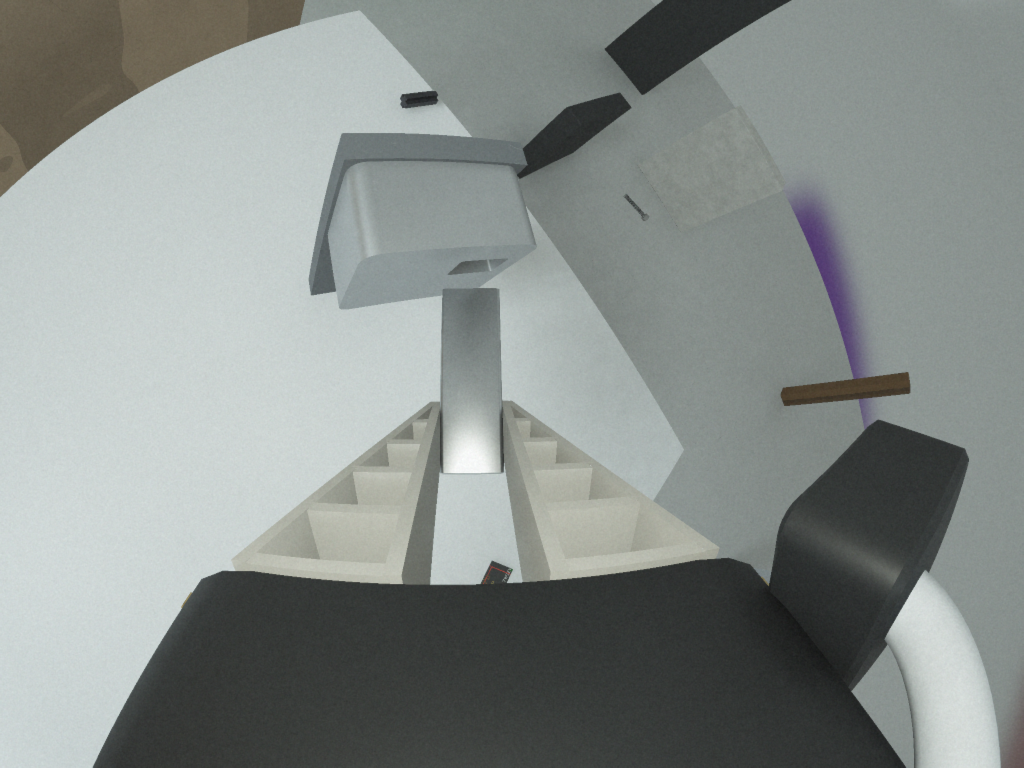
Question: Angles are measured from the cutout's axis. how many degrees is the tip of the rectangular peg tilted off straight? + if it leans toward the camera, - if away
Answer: -15°
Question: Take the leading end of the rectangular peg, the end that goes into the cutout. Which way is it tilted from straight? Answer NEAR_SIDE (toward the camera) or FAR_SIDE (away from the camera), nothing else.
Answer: FAR_SIDE
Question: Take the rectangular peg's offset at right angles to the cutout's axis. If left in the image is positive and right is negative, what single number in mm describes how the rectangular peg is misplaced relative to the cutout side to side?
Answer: +6.3 mm
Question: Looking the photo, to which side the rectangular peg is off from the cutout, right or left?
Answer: Left
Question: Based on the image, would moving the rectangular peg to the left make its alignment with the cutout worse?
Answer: Yes
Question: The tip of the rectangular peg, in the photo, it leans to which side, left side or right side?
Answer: right
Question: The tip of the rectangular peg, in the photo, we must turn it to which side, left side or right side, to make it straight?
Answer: left
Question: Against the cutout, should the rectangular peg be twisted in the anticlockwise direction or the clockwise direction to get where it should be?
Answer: clockwise
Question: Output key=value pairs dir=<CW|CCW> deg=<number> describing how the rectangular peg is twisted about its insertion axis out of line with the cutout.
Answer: dir=CCW deg=25
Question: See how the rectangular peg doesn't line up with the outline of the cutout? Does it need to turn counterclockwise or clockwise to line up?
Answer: clockwise
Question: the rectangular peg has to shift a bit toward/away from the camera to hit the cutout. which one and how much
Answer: away, 5.7 mm
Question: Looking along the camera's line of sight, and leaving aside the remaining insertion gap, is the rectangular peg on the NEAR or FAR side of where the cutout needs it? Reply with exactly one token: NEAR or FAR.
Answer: NEAR
